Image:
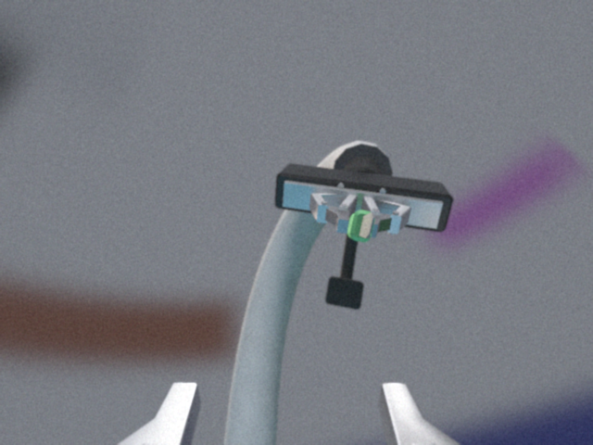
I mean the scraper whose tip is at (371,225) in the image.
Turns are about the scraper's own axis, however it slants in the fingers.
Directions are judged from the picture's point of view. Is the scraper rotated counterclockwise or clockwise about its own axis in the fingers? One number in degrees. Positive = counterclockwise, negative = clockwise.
-4
